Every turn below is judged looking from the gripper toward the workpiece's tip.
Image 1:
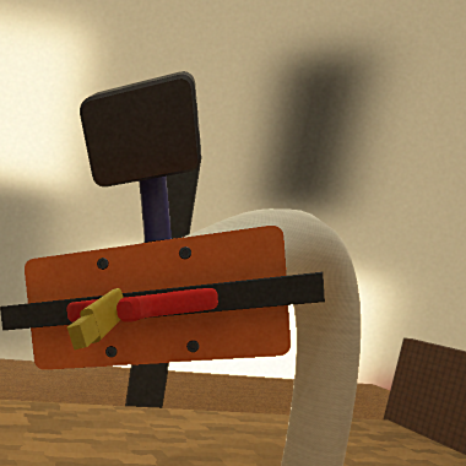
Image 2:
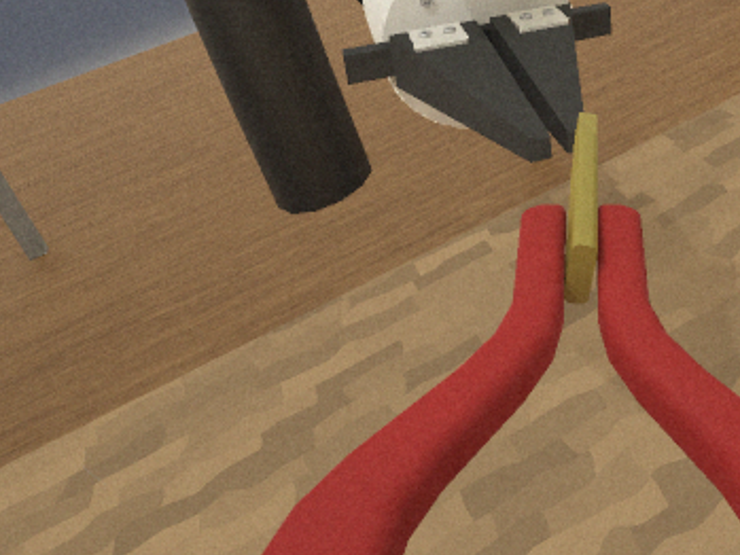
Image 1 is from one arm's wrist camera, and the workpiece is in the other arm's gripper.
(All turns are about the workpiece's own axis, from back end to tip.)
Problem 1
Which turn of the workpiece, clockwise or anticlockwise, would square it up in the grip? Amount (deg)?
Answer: 9.6 deg anticlockwise
